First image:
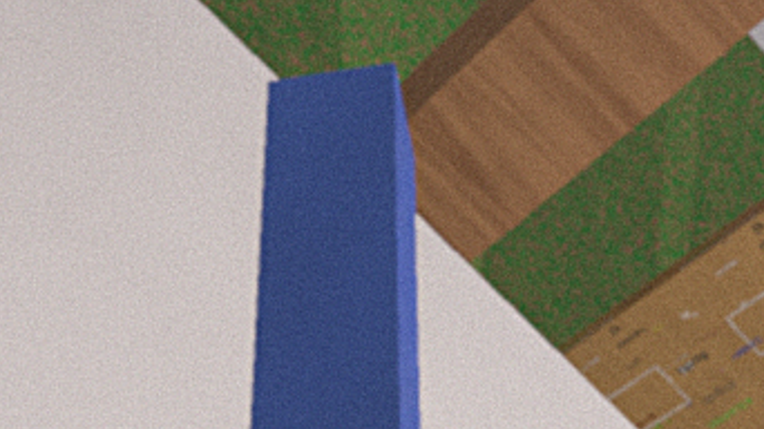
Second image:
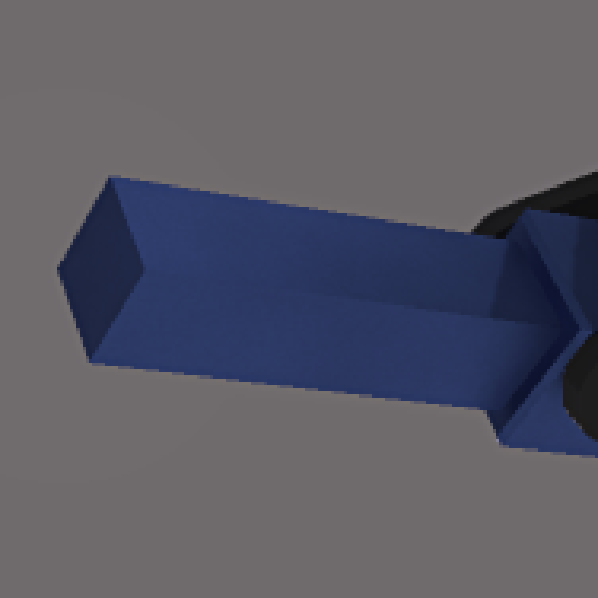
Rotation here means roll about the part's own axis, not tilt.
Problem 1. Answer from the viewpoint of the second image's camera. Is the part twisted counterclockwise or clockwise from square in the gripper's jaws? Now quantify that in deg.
Clockwise, 14°
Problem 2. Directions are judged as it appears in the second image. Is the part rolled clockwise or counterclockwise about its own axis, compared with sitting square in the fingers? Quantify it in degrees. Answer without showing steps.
Clockwise, 14°
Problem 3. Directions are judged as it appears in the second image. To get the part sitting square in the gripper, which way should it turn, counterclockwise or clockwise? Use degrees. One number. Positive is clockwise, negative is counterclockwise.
-14
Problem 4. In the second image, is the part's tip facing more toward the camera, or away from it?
Toward
